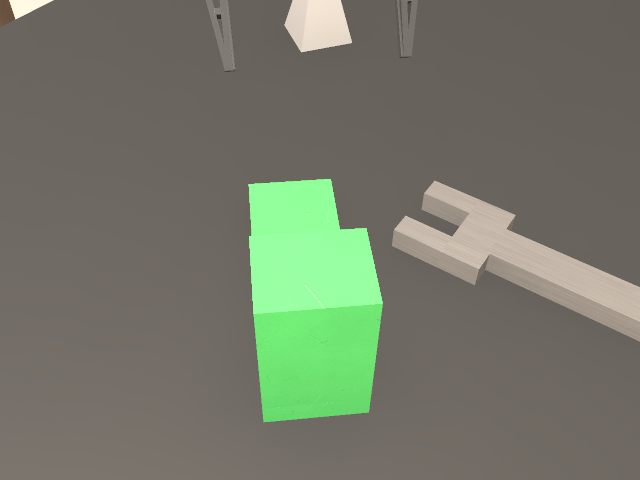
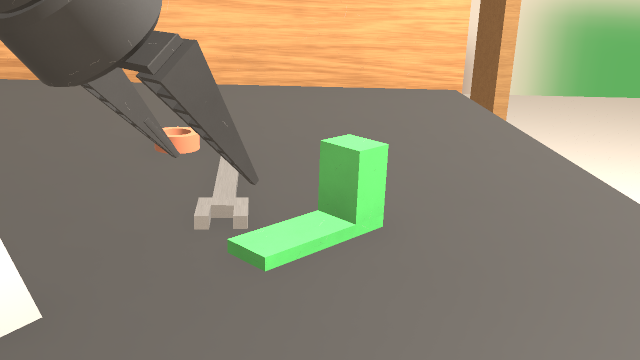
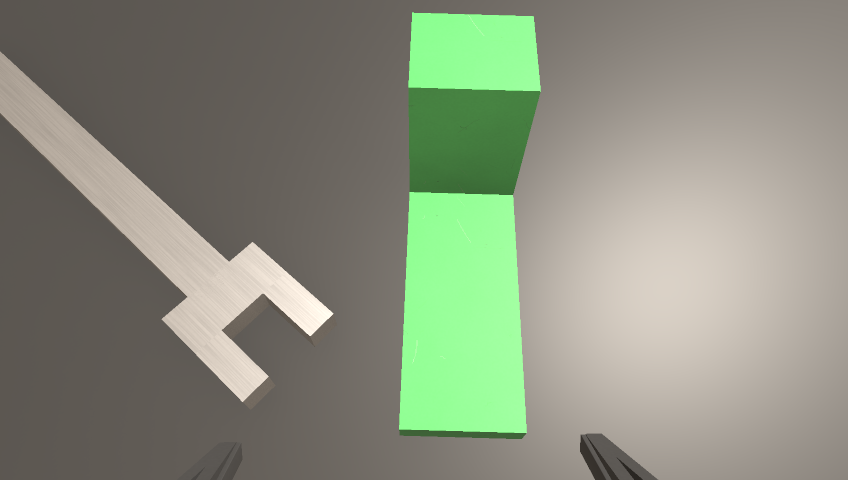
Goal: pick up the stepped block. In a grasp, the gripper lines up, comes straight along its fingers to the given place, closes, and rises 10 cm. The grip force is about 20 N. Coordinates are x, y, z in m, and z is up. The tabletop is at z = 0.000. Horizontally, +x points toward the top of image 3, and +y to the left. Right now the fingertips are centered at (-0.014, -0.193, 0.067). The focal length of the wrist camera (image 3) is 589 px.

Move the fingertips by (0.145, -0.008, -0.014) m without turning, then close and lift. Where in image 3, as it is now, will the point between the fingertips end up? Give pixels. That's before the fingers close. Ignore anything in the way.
(437, 39)

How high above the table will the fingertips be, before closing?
0.053 m

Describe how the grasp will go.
It's held firmly, and lifts cleanly.

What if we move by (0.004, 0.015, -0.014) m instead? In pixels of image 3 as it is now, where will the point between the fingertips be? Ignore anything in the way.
(352, 438)

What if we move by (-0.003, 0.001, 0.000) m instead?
(409, 458)

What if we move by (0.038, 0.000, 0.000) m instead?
(413, 292)

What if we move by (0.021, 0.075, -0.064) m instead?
(190, 414)
